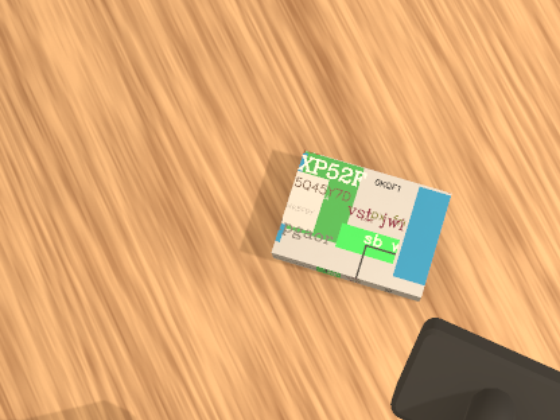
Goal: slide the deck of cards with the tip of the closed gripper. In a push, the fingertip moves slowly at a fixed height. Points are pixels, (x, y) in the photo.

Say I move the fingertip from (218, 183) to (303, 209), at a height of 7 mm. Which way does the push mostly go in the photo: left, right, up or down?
right

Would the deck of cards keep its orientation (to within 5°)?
Yes
